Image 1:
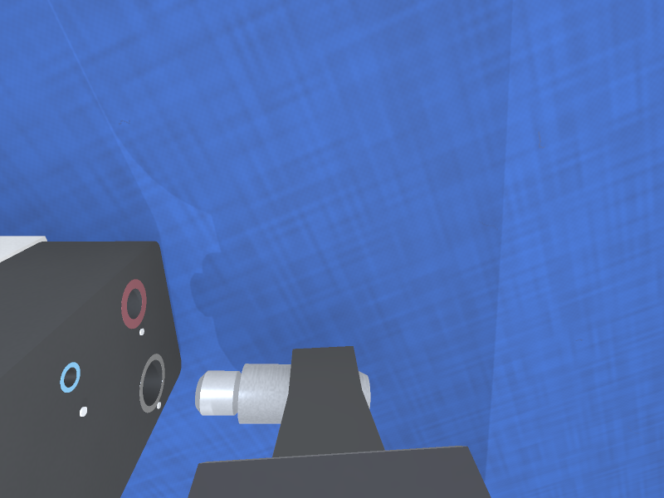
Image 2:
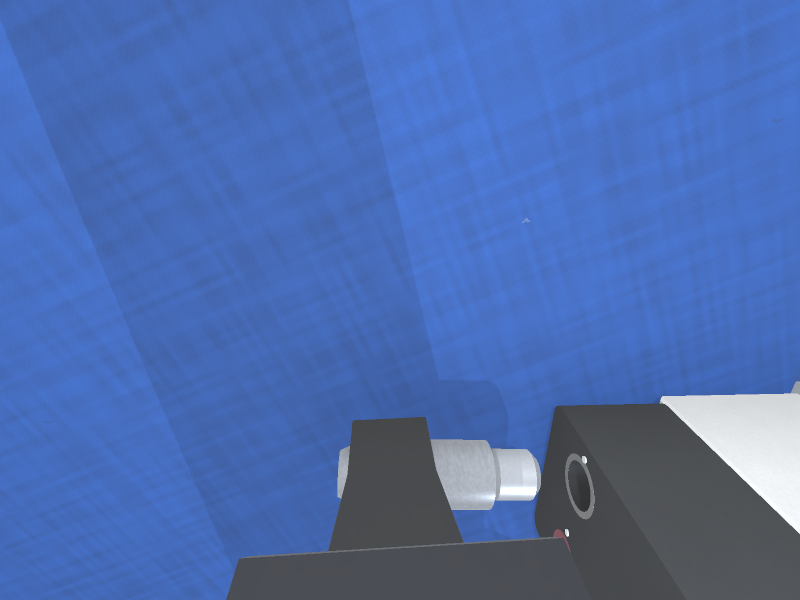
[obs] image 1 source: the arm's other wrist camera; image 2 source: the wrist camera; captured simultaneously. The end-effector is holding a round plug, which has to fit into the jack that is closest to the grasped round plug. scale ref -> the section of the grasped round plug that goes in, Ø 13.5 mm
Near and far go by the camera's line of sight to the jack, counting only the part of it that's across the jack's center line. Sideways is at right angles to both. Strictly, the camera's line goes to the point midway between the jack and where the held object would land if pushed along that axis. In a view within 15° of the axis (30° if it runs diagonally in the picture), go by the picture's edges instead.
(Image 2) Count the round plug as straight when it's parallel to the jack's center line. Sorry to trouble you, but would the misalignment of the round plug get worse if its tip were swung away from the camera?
Yes
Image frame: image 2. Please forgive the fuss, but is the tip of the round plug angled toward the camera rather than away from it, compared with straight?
No
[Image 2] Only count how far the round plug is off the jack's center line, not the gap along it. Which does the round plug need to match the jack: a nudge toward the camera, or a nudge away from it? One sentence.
It needs a nudge away from the camera.
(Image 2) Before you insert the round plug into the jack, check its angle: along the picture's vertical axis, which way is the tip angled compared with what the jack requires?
Down
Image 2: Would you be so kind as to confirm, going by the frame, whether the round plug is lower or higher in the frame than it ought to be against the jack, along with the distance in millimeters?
Higher, 3.4 mm
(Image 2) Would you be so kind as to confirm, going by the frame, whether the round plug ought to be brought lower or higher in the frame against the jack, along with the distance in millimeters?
Lower, 3.4 mm
